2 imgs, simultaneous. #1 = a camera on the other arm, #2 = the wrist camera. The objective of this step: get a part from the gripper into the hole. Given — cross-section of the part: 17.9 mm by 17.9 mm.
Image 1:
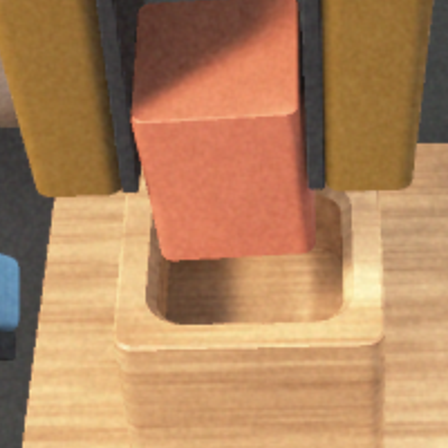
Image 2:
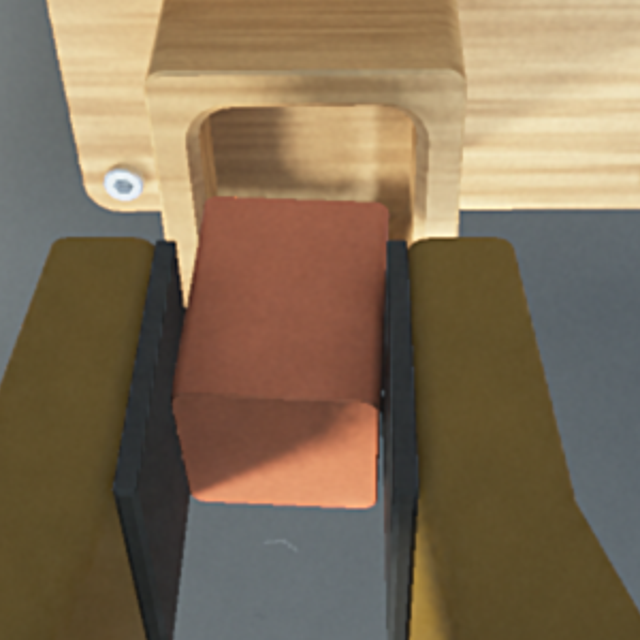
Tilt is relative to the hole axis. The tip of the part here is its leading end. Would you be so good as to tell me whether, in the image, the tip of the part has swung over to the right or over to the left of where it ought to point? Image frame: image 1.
It has swung 3.6° over to the right.
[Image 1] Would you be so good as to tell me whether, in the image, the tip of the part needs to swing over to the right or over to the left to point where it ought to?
It needs to swing 3.6° over to the left.
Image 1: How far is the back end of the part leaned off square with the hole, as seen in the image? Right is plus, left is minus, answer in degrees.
-3.6°
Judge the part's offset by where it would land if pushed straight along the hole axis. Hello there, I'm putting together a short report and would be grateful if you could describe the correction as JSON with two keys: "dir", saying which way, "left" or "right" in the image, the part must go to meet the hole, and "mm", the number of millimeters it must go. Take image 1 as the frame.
{"dir": "right", "mm": 1}
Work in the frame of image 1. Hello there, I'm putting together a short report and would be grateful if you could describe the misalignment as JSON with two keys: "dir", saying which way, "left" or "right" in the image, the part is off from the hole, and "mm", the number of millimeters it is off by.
{"dir": "left", "mm": 1}
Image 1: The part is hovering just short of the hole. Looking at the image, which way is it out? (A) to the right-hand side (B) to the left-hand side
B
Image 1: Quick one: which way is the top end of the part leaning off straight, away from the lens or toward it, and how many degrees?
Toward the lens, 7.2°
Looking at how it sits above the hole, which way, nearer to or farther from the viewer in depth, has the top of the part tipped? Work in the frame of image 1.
Toward the viewer
